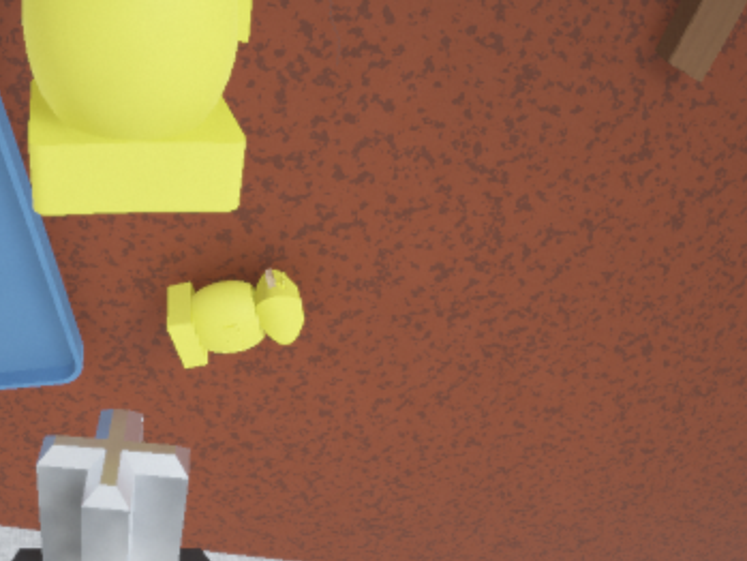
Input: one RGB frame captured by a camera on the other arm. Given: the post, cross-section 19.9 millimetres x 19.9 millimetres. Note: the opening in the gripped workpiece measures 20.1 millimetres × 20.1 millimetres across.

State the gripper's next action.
Tilt the gripped workpiece's tail end 8 degrees away from the camera, pivoting on its leading end. Twist it 10 degrees clockwise, as seen from its tail end. Move the gripped workpiece 0.9 mm left and 17.4 mm toward the camera. Then push it straight on.

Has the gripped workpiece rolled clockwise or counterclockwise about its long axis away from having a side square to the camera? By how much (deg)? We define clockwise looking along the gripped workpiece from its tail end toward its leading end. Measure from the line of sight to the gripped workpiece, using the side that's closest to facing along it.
Counterclockwise, 6 degrees
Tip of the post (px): (114, 445)
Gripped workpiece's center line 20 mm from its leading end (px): (130, 19)
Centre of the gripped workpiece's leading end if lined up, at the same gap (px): (119, 217)
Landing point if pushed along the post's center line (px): (123, 371)
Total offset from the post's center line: 17.5 mm
